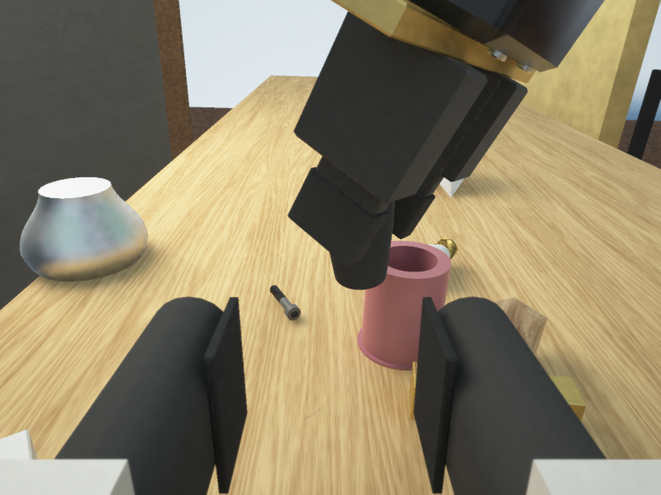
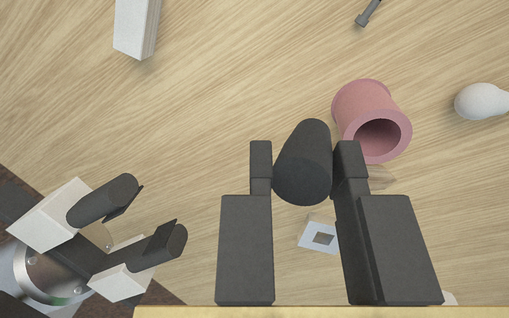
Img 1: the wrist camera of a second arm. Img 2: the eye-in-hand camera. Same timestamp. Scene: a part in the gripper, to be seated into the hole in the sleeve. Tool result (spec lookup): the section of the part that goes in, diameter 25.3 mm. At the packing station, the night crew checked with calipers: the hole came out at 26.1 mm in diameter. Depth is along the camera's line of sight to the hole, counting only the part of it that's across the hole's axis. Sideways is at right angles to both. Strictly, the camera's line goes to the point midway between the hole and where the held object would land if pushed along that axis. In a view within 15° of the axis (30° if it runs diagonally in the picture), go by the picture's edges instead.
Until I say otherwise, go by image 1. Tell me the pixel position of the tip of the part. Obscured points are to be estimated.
(360, 273)

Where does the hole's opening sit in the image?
(408, 258)

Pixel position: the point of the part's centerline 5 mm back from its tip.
(360, 263)

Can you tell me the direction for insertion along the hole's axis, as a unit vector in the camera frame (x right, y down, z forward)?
[-0.03, 0.90, 0.43]

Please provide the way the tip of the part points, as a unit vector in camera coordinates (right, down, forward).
[0.07, 0.83, 0.55]

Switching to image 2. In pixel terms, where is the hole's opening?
(376, 138)

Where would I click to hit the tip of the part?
(312, 134)

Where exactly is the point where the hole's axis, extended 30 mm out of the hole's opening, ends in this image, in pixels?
(392, 169)

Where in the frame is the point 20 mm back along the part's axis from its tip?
(307, 152)

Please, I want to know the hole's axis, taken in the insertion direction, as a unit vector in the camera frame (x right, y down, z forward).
[0.15, -0.57, 0.81]

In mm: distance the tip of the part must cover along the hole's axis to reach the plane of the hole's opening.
7.9 mm

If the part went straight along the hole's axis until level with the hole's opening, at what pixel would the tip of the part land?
(311, 127)

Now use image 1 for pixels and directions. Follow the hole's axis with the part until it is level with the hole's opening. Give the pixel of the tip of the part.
(359, 291)

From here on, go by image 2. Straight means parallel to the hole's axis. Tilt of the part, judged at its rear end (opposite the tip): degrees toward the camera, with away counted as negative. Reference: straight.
4.5°

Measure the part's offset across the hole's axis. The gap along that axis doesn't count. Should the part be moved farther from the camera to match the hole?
Yes

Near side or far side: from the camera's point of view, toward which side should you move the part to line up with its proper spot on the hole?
Far side

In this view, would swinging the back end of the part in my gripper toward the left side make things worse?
Yes

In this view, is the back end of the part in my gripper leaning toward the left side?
Yes

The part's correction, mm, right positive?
32.7 mm

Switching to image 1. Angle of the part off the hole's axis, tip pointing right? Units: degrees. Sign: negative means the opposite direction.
+4.2

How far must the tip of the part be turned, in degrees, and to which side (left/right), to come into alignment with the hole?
4.2 degrees, left
